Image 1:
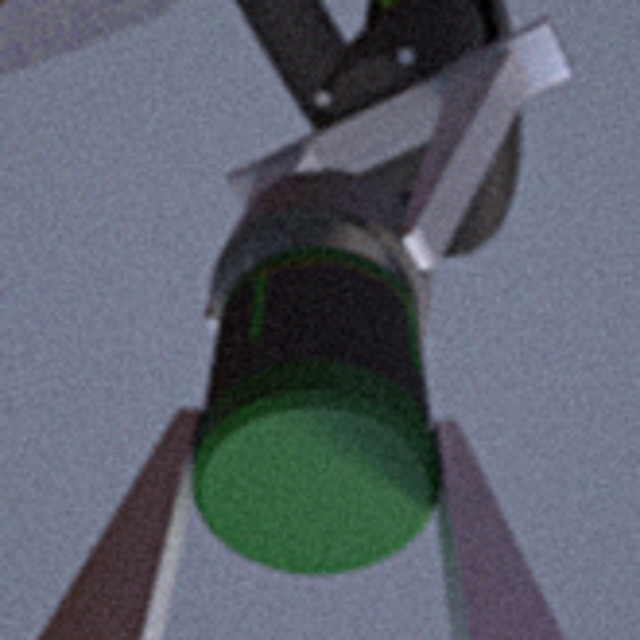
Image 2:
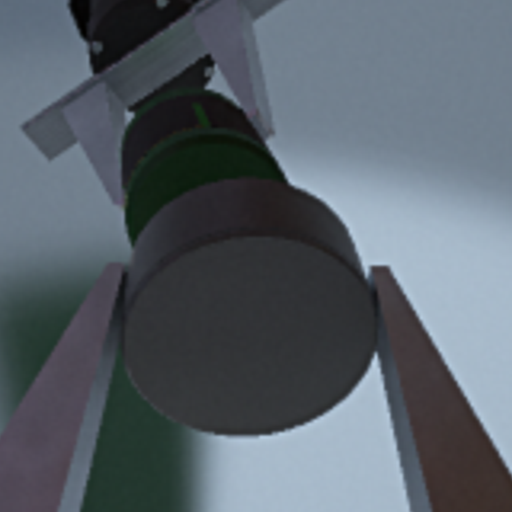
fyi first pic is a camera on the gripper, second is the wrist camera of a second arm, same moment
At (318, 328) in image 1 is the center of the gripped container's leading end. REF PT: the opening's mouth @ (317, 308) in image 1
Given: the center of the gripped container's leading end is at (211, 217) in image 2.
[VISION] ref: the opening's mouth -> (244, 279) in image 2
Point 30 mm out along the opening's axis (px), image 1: (296, 374)
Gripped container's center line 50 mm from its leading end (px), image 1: (315, 480)
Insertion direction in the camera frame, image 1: [0.14, -0.52, 0.84]
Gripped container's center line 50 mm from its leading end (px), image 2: (191, 157)
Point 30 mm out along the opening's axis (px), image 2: (236, 217)
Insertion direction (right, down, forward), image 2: [0.08, 0.47, -0.88]
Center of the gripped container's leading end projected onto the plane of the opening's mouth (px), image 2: (214, 264)
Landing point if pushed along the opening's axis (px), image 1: (332, 282)

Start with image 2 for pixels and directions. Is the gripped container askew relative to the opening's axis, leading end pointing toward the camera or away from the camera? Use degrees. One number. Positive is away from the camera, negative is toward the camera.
-6

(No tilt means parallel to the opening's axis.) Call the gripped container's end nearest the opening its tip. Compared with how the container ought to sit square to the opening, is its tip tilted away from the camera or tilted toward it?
Toward it

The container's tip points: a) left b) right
b

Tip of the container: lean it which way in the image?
Left

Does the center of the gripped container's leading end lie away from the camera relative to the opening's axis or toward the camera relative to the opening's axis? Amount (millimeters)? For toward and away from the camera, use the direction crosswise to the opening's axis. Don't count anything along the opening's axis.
Toward, 5 mm

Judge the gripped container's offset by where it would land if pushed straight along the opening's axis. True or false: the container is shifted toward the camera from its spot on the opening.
True

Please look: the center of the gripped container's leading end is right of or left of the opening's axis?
Left
